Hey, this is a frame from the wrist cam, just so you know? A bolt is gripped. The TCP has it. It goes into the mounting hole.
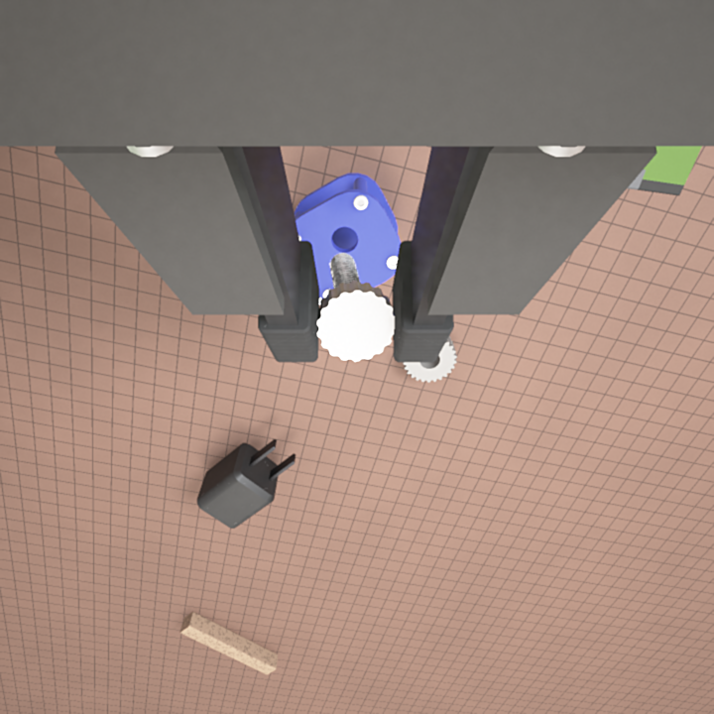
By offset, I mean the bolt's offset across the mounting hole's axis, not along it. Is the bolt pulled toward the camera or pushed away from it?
pulled
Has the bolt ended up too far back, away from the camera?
No
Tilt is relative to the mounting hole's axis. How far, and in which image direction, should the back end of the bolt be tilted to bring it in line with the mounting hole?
6° to the left
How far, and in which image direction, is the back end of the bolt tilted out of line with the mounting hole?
6° to the right
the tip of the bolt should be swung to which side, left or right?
right
